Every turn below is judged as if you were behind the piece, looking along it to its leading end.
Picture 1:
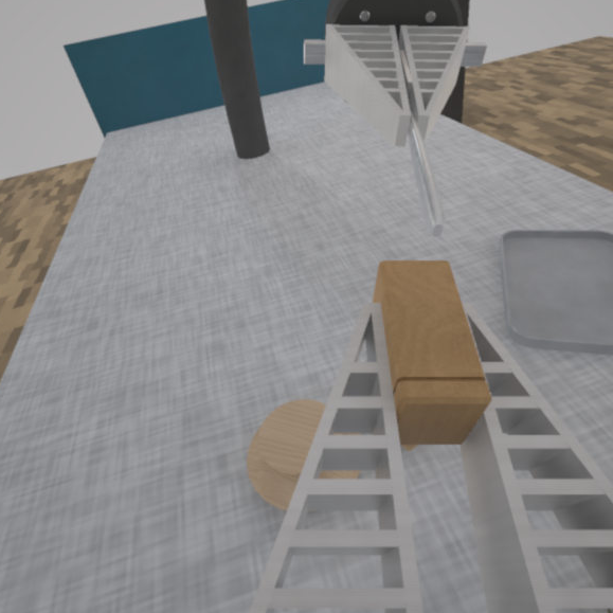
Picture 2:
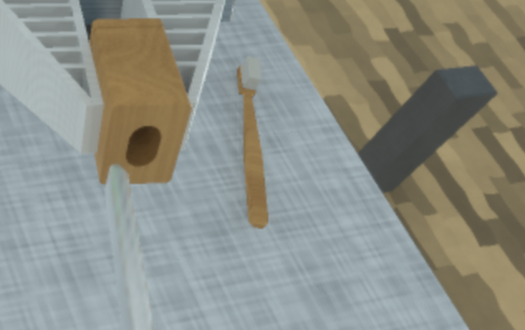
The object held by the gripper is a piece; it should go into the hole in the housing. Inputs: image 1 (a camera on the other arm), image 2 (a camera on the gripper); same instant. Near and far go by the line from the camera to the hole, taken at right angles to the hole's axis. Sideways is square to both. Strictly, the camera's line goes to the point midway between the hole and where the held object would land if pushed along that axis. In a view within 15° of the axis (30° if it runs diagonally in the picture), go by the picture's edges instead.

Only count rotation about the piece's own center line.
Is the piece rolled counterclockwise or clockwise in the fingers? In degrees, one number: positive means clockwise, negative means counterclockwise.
0
